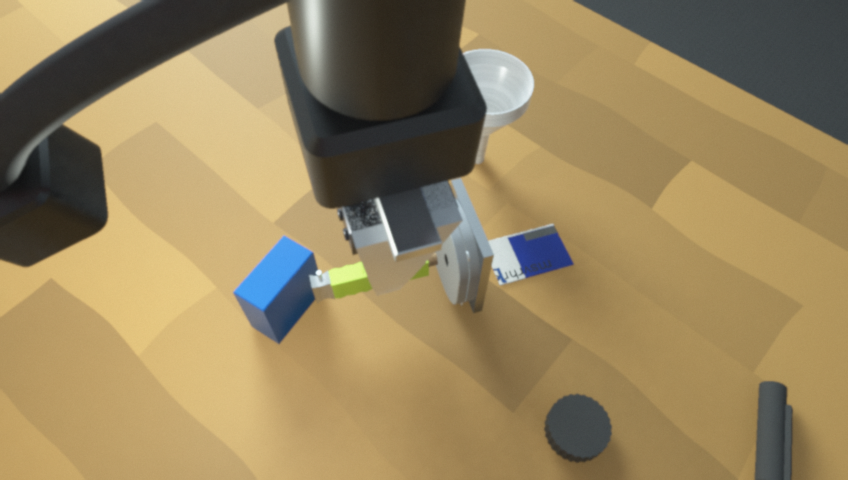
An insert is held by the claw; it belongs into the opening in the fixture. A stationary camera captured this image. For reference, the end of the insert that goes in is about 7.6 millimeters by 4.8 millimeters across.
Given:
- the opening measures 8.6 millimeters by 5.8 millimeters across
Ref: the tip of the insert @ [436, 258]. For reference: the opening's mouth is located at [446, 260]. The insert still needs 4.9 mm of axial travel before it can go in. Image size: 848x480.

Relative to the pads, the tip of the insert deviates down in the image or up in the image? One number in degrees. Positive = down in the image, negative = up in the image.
2
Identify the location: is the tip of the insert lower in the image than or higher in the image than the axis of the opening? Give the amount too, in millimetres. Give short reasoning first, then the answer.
Tip at [436, 258], opening at [446, 260]
Gap along the axis ≈ 4.9 mm
Pushed straight in, it lands at [445, 256]
Its miss has a component of 3.9 px up in the image
Scale that way ≈ 1.93 px/mm
Offset = 3.9 / 1.93 = 2.0 mm
Final answer: higher, 2.0 mm
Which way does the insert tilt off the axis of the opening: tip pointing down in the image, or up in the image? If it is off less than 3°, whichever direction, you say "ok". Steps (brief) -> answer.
Tip at [436, 258]
50 mm back along its center line: [341, 282]
If it were straight, that would be at [342, 283]
The difference has a component of 1.4 px up in the image
At about 1.98 px/mm, that's 1.4 / 1.98 = 0.7 mm
Its back end leans asin(0.7 / 50) = 1° that way, so its tip points down in the image
Final answer: ok
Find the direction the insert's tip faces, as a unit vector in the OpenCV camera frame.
[0.96, -0.24, 0.15]
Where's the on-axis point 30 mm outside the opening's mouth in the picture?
[390, 275]
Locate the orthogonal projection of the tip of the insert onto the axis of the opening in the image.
[437, 262]
